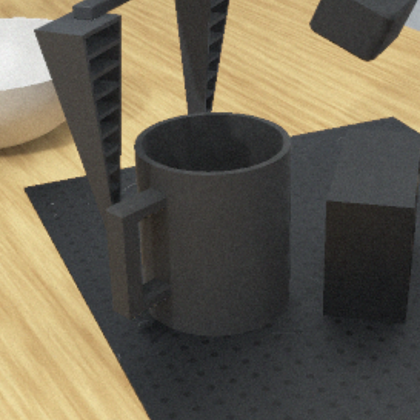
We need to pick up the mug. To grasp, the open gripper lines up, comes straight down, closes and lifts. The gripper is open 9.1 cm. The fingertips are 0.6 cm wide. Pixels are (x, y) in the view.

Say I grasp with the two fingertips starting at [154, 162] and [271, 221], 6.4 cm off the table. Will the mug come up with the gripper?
Yes.
